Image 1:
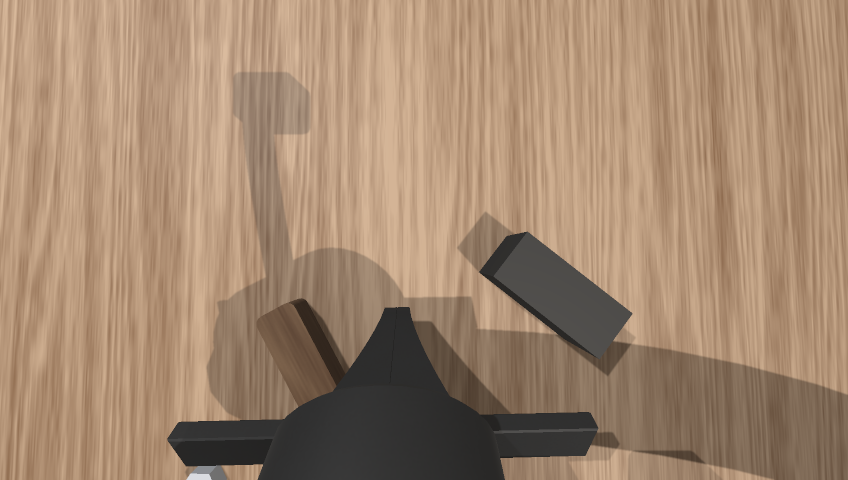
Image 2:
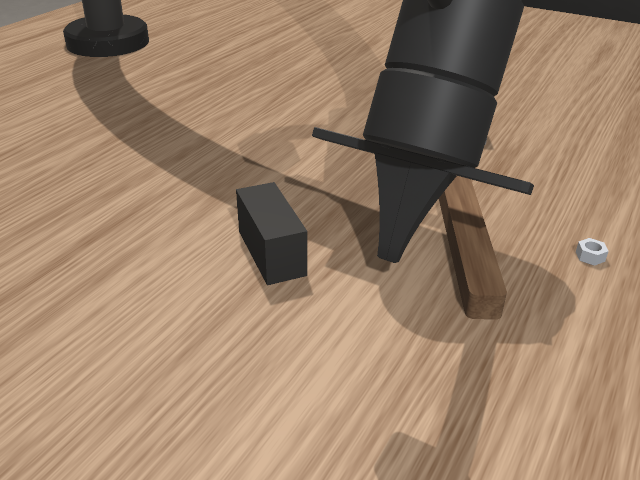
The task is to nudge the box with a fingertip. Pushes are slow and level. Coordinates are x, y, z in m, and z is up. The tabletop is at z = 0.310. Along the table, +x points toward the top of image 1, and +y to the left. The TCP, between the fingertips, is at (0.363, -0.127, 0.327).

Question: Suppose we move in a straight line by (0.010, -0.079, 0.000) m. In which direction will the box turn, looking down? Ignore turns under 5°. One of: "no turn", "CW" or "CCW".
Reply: CW

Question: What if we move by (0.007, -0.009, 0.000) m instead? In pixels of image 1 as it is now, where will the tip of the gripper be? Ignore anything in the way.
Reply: (416, 296)
